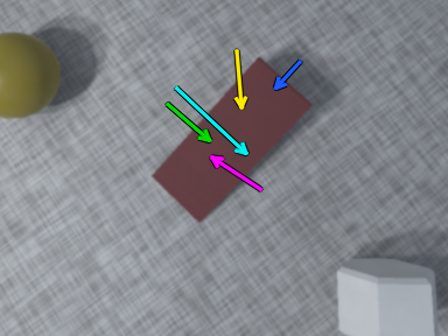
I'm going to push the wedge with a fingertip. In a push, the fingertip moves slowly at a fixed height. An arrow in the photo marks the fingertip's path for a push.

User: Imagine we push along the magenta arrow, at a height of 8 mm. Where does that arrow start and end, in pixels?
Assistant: From (260, 189) to (212, 157)

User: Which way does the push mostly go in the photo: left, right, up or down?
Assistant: left

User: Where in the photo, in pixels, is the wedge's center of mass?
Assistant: (243, 125)

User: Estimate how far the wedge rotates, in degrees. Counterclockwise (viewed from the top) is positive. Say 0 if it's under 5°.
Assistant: -32
